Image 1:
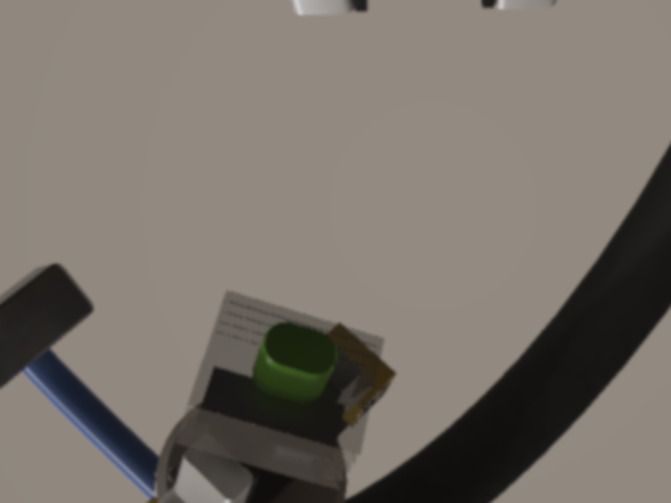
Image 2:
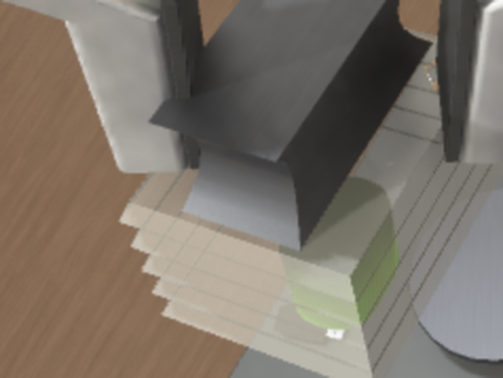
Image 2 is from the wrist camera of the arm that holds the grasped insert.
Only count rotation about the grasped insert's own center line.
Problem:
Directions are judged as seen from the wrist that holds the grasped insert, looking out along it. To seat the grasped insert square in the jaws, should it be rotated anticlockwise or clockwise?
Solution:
Anticlockwise
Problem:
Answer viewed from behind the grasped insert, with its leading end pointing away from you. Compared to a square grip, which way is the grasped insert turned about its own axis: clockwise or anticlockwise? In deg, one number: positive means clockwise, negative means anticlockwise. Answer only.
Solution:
29
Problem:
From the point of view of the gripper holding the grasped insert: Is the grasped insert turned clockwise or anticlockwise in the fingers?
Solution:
Clockwise
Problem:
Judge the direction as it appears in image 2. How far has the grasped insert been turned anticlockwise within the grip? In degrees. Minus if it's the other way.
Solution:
-29
